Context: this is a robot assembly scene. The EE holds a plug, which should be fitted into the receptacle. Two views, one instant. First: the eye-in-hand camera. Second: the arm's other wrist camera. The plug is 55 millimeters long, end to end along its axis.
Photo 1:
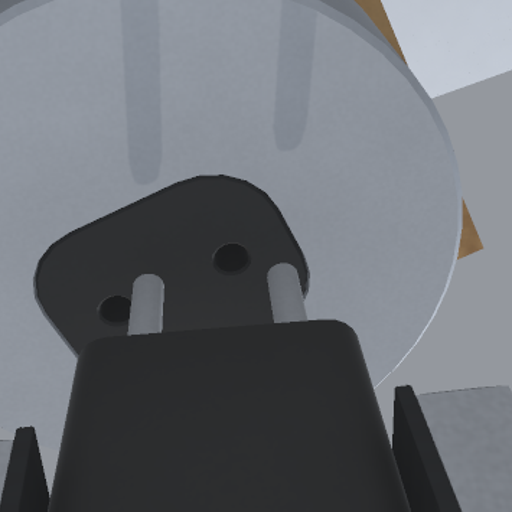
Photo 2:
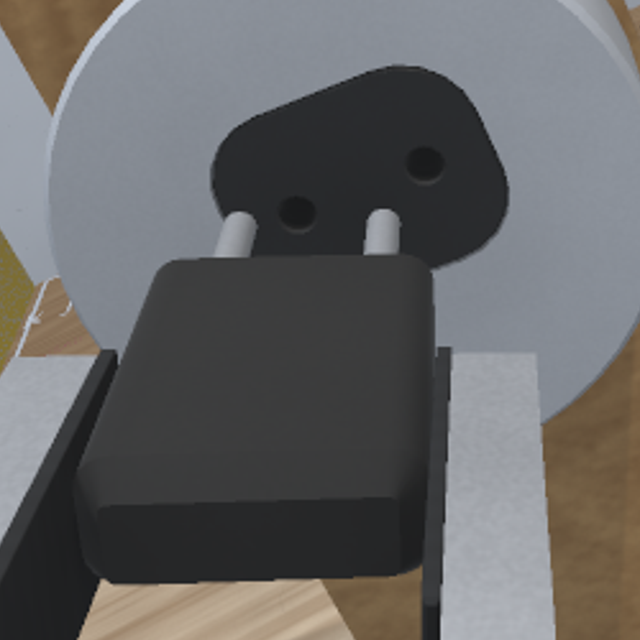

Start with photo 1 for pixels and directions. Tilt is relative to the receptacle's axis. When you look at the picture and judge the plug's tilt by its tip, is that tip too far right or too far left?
The tip is too far right.

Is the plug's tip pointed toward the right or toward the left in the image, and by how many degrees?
Toward the right, 2°

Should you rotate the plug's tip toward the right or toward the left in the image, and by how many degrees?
Toward the left, 2°

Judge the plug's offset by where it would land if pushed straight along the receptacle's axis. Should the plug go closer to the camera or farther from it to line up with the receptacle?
Farther

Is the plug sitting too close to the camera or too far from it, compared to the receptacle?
Too close

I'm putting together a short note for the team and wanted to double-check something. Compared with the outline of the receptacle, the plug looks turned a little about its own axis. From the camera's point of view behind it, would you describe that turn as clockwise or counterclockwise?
Clockwise

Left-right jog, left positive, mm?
6.1 mm

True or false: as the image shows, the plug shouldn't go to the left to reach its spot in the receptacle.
False

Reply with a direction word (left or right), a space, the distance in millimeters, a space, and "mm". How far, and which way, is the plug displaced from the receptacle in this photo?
right 6.1 mm

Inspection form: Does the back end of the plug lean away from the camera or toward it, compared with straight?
The back end leans 3° toward the camera.

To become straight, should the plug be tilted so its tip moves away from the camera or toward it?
It should be tilted so its tip moves toward the camera.
